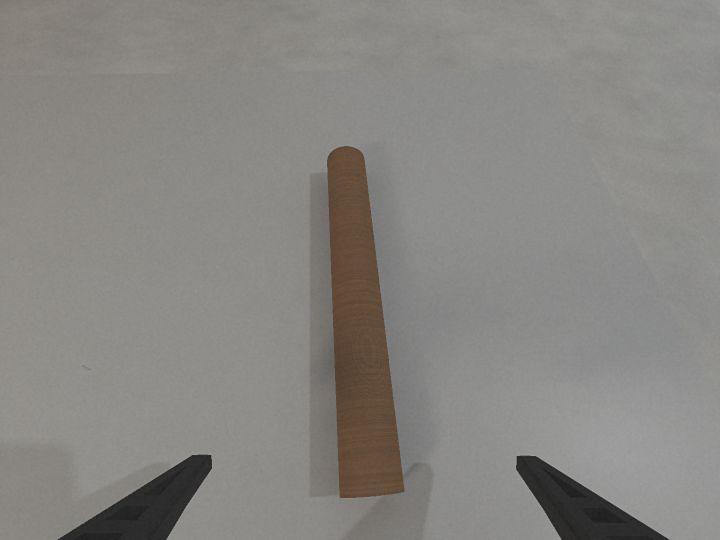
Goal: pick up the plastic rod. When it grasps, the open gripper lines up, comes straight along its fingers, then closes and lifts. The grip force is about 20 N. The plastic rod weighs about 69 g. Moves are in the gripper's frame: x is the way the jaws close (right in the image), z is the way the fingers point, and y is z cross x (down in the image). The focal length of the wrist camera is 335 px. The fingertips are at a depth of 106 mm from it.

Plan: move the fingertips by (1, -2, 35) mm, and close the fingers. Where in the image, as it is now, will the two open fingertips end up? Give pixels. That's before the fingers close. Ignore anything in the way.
(251, 403) and (479, 404)

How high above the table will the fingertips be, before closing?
8 mm

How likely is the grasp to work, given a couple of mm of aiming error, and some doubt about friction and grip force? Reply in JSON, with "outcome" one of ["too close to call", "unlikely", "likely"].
{"outcome": "likely"}
